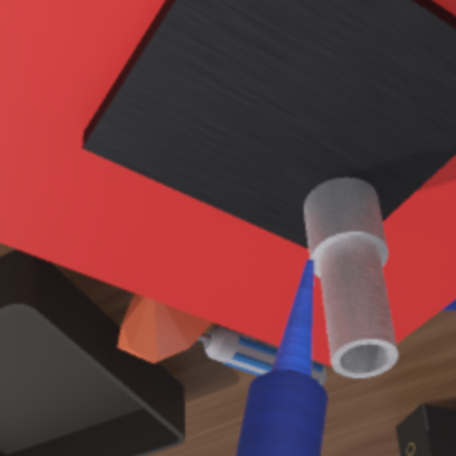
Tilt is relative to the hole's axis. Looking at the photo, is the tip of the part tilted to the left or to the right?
To the right.
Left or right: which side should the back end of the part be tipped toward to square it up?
Right
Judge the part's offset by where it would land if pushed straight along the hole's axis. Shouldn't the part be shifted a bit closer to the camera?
No
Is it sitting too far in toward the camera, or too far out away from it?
Too far in toward the camera
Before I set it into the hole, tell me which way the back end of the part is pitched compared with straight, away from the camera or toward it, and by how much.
Toward the camera by 3°
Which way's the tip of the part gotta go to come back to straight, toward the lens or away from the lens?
Toward
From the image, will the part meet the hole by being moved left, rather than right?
No
